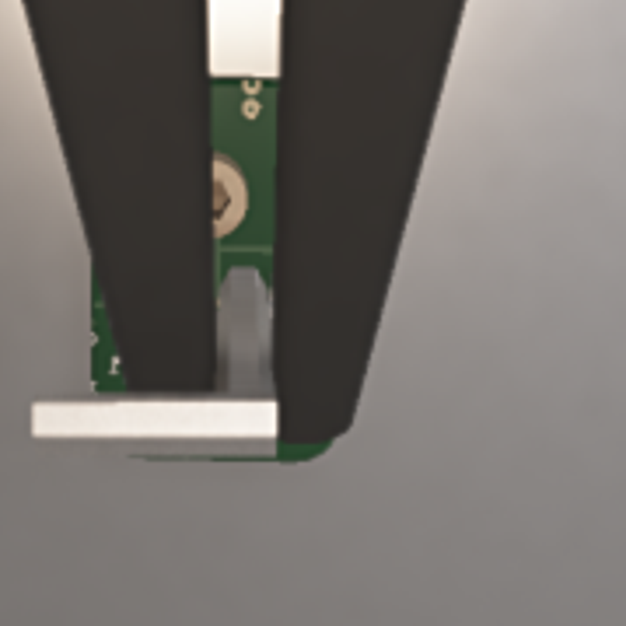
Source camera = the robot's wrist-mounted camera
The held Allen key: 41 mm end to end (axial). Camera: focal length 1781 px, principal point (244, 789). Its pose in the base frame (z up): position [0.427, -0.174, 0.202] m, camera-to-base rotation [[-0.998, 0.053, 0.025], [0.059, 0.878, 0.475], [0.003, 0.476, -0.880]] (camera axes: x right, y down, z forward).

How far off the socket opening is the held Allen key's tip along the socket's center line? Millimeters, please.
Unclear when looking along the axis: roughly 24 to 44 mm. A look from the side would help.
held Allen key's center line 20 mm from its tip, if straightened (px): (243, 351)
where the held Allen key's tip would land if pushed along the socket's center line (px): (242, 201)
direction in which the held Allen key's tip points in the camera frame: [0.00, -0.48, 0.88]
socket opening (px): (209, 199)
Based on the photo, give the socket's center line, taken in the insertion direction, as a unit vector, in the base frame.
[0.00, 0.00, -1.00]
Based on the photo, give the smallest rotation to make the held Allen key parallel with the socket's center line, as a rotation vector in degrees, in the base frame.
[0, 0, 0]
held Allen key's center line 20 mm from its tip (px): (243, 351)
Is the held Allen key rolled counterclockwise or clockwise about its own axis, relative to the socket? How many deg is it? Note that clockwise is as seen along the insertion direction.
2 deg counterclockwise
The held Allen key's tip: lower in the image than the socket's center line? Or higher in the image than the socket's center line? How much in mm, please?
0.2 mm lower
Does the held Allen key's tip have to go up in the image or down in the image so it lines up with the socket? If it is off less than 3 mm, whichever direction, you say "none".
none
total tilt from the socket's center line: 0 deg
